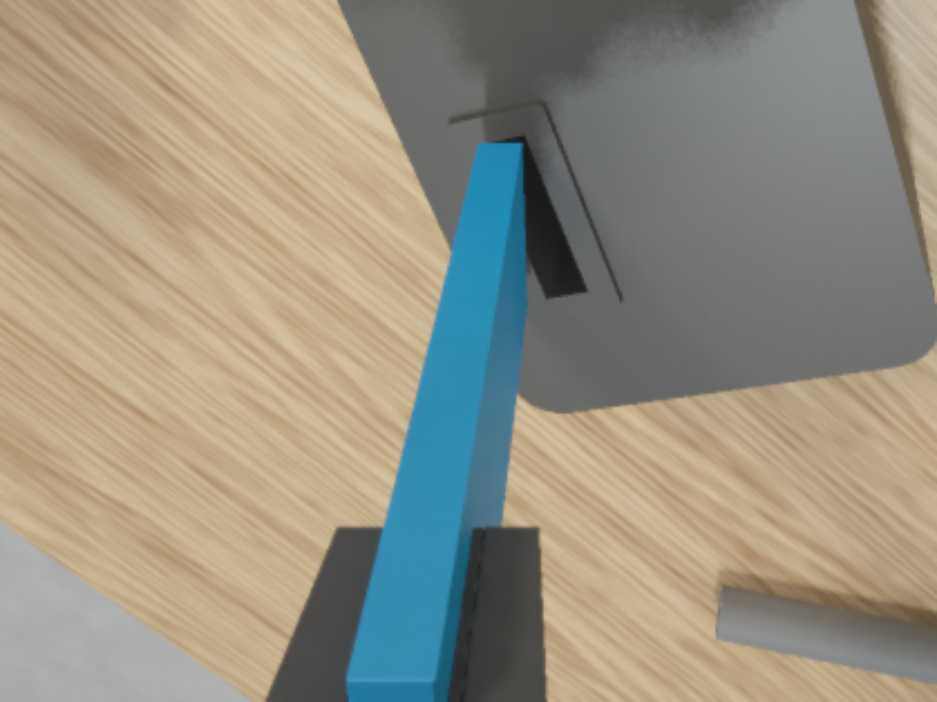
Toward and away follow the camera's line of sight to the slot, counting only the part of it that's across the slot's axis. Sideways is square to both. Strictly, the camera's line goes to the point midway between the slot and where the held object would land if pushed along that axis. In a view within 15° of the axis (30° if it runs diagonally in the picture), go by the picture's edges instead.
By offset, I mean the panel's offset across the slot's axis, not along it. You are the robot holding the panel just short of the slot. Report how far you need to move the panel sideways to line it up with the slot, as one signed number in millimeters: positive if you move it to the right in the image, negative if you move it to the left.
+4.3 mm
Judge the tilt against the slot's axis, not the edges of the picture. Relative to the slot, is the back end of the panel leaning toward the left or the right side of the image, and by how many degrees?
Toward the right side, 8 degrees
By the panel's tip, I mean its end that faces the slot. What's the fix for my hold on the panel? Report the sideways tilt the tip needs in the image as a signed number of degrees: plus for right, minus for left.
8°
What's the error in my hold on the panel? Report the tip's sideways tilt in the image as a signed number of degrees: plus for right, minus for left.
-8°
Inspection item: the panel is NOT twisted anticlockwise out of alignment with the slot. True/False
True
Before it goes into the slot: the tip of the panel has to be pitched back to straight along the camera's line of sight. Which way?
Toward the lens
